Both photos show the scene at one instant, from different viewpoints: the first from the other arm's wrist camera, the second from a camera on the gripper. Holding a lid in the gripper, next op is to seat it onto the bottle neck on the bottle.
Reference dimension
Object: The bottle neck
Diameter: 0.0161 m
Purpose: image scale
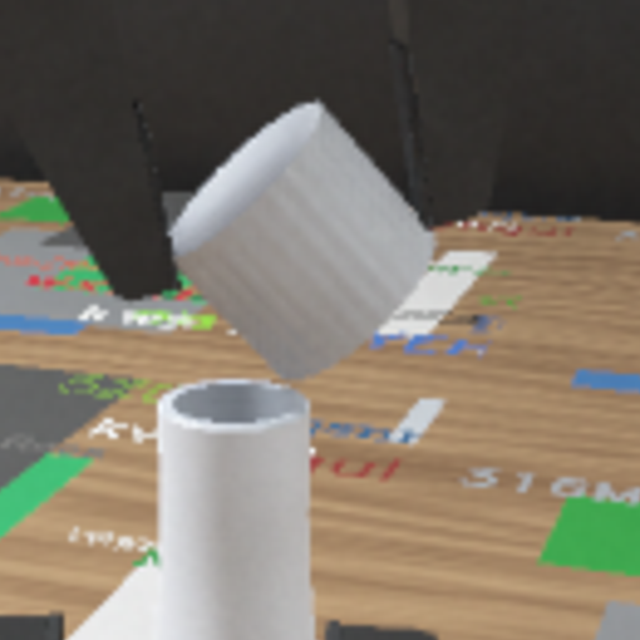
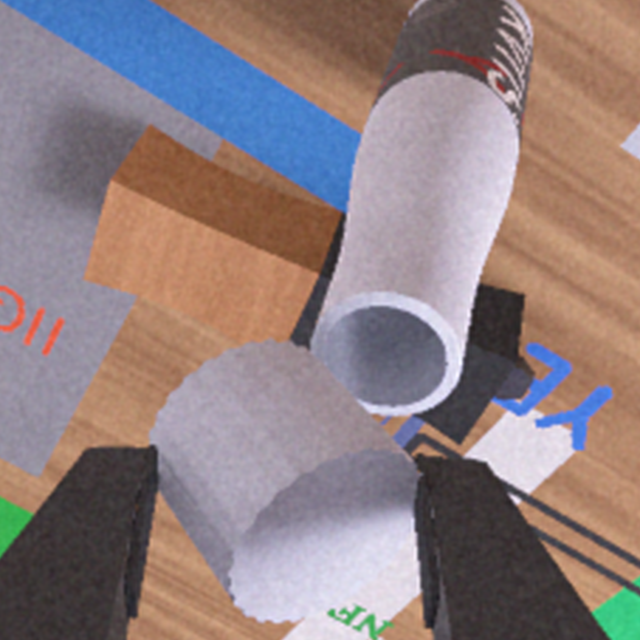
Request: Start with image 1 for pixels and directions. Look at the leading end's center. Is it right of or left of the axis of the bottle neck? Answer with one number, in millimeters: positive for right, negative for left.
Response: 12.5

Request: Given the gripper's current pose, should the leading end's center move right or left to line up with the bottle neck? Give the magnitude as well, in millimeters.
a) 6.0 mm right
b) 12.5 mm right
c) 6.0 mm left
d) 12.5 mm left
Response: d

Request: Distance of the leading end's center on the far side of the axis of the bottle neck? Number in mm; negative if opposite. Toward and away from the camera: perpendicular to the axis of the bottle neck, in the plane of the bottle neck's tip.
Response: 7.7

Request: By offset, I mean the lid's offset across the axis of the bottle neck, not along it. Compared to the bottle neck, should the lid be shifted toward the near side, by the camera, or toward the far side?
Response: Toward the near side, 7.7 mm.

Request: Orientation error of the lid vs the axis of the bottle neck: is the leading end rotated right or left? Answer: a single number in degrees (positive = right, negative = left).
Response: 42

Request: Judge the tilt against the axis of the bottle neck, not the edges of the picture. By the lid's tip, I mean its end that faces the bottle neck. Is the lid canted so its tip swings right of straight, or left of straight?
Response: Right

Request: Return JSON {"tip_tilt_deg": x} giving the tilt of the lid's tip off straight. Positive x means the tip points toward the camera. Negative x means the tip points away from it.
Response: {"tip_tilt_deg": -8}

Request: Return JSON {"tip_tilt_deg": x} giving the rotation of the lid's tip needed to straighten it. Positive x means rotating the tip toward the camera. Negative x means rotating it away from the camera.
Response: {"tip_tilt_deg": 8}
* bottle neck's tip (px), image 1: (234, 402)
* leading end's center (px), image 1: (355, 305)
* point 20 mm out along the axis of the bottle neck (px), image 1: (234, 209)
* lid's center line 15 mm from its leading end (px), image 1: (261, 202)
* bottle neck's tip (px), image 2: (385, 358)
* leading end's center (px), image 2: (240, 427)
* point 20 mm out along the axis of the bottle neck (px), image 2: (351, 487)
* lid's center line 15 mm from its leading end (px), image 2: (313, 518)
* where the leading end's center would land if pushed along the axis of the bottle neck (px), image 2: (259, 378)
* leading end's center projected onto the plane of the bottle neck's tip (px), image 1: (352, 380)

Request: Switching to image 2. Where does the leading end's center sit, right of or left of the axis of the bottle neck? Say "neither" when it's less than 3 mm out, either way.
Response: left

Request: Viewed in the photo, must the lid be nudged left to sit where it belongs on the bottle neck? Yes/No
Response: No
